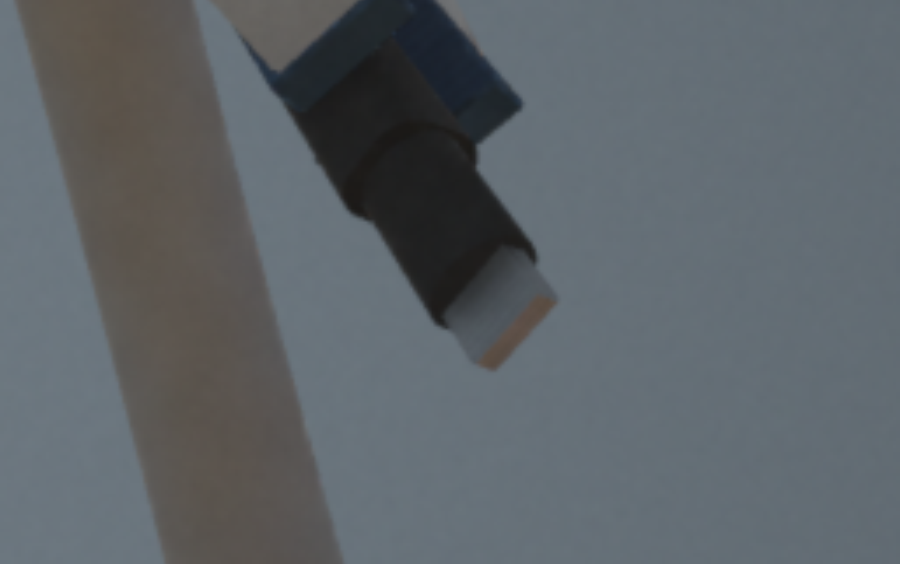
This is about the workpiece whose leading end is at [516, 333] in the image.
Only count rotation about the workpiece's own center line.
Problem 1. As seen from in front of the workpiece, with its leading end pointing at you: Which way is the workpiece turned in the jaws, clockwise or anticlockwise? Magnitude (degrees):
Anticlockwise, 15°

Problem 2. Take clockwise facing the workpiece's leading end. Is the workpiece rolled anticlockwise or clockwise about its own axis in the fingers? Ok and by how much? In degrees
Anticlockwise, 15°

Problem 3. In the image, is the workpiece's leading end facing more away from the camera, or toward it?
Toward

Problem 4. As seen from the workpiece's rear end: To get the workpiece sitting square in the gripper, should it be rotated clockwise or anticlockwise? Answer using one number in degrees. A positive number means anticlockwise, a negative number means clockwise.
15

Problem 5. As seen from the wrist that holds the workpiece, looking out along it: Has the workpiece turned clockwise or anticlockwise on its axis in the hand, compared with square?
Clockwise
